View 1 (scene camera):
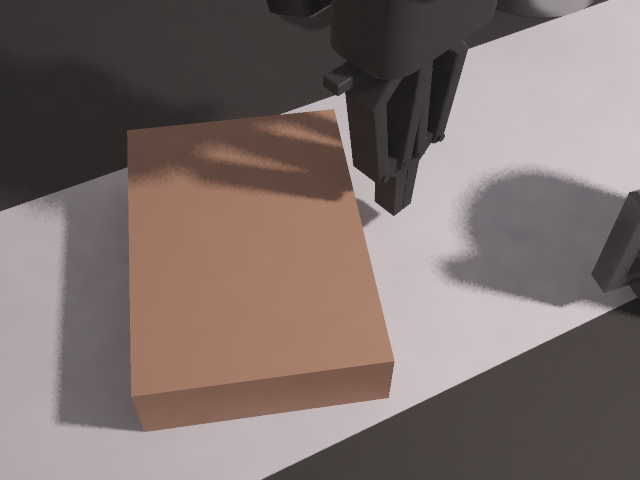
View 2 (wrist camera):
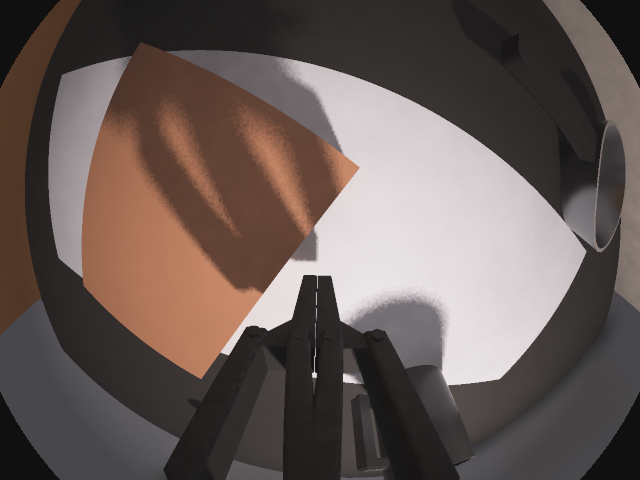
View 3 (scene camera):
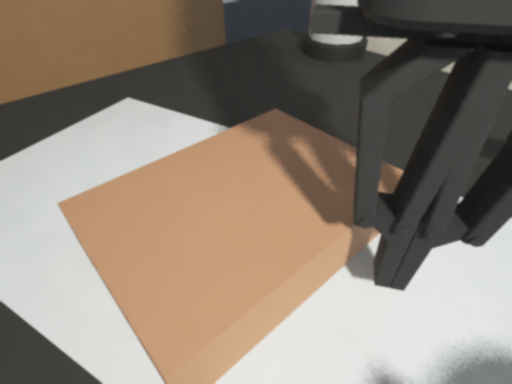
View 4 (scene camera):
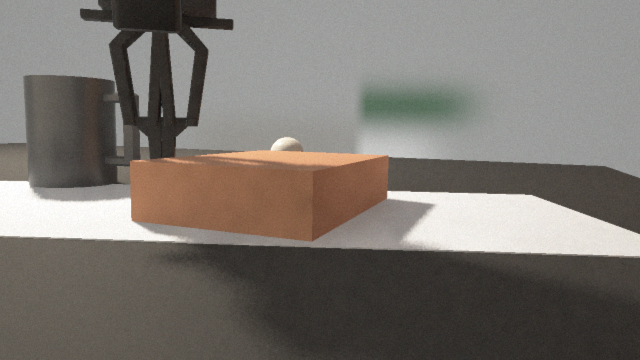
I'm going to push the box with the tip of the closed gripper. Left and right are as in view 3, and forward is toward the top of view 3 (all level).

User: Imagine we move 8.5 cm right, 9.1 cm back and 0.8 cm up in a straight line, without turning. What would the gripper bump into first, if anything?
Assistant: Nothing
